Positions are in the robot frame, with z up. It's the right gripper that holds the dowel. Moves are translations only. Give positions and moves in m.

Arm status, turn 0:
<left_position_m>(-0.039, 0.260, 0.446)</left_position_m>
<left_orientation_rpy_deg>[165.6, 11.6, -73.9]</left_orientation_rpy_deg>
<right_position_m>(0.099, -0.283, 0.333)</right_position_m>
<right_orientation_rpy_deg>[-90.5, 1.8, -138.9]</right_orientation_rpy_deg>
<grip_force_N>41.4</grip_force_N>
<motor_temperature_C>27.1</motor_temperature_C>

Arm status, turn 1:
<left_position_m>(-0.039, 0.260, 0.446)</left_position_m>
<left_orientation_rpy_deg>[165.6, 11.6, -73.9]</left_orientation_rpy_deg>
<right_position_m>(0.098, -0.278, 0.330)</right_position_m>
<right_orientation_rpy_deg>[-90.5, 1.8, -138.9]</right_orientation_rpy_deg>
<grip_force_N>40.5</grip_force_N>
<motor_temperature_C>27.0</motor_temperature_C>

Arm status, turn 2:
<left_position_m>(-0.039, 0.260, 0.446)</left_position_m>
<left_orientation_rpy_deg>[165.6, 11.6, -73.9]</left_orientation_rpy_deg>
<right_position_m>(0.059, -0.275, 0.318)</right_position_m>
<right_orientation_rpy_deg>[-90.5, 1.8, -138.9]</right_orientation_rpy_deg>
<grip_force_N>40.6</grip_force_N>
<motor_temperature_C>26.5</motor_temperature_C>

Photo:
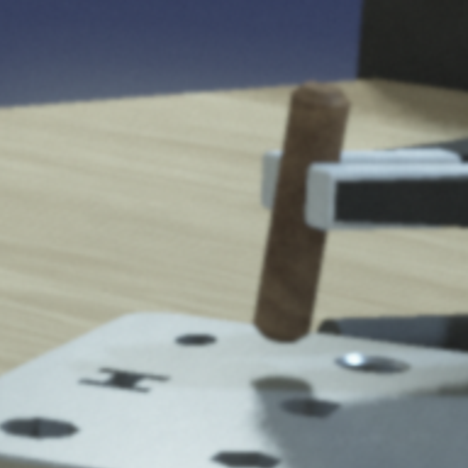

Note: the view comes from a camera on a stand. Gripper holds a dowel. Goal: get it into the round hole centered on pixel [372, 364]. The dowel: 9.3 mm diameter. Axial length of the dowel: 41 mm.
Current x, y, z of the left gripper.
(-0.039, 0.260, 0.446)
